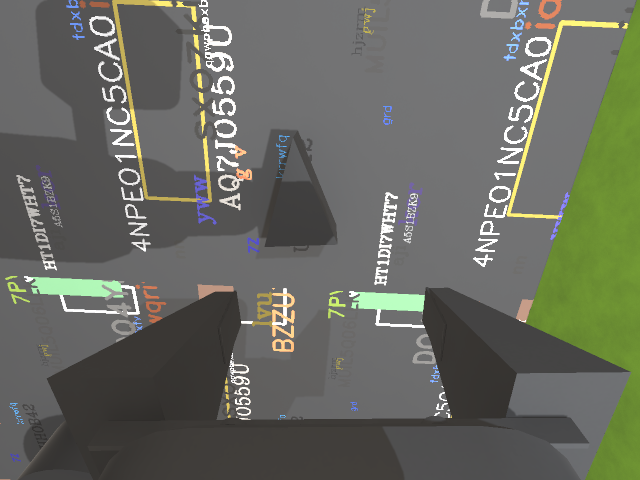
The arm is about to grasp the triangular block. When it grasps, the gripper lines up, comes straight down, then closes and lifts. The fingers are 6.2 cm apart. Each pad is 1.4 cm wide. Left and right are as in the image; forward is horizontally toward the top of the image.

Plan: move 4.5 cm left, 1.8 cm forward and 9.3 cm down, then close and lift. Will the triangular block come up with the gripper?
No.

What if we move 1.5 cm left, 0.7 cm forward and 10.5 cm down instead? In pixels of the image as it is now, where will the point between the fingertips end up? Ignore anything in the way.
(304, 197)

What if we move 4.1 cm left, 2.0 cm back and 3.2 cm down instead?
(236, 301)

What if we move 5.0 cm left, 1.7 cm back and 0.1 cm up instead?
(189, 346)
